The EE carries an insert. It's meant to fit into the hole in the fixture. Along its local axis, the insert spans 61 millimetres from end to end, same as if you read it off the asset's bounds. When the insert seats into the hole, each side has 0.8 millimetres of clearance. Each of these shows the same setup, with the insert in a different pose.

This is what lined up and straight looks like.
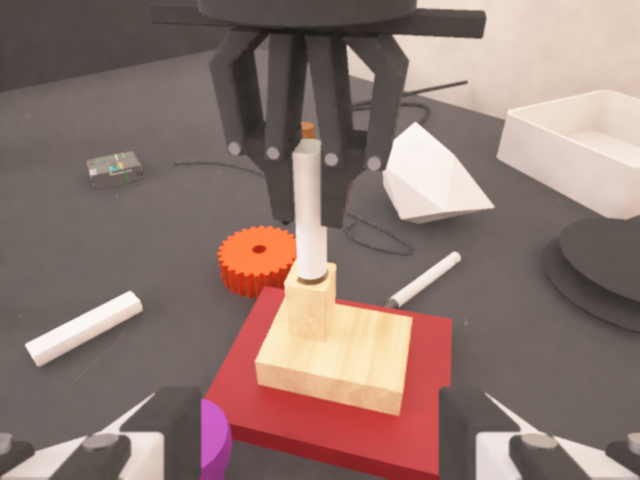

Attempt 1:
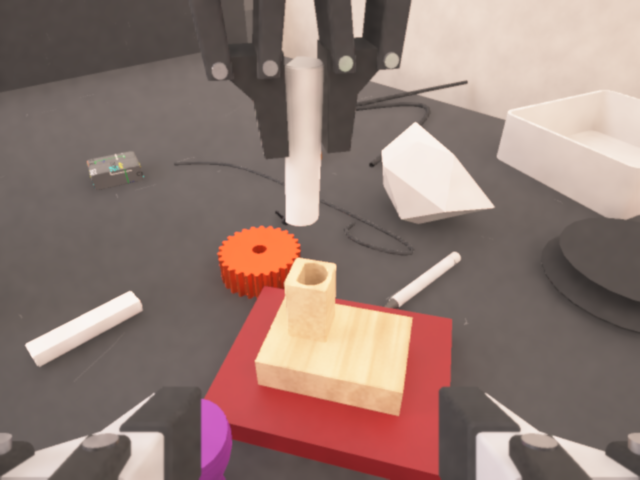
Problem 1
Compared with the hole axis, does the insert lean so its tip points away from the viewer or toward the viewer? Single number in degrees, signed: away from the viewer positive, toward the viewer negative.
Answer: 0.1
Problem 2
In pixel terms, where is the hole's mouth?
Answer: (310,273)
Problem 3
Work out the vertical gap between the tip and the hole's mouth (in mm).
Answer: 34.1 mm
